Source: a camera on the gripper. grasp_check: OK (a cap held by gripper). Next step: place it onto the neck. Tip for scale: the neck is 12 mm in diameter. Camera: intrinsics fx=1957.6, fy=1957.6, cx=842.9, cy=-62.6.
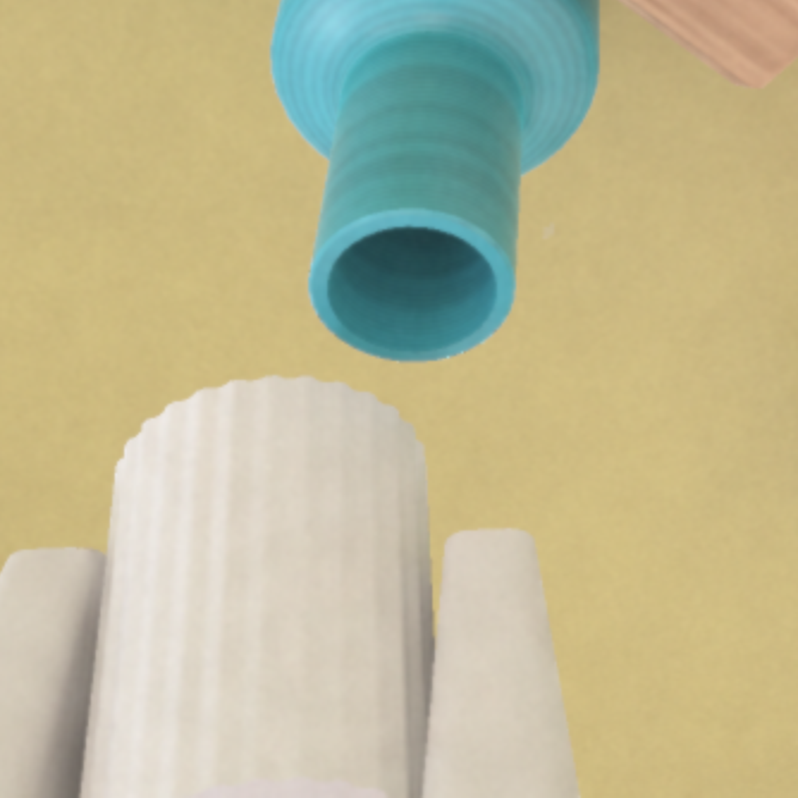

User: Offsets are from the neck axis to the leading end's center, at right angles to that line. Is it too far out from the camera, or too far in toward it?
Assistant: Too far out from the camera, 12.6 mm.
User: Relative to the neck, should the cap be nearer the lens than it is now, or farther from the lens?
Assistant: Nearer
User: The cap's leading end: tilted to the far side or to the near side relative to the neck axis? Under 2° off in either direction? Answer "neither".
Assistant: near side
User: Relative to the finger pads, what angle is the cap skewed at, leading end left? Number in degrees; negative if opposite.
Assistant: 6.4
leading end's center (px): (273, 477)
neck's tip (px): (412, 290)
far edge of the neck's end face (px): (400, 364)
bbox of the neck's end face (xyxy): [308, 212, 515, 364]
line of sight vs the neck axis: 42.3°
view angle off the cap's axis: 51.2°
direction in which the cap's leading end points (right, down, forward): [-0.20, -0.59, 0.78]
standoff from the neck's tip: 3.5 mm
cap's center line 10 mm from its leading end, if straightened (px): (249, 614)
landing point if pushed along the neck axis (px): (281, 433)
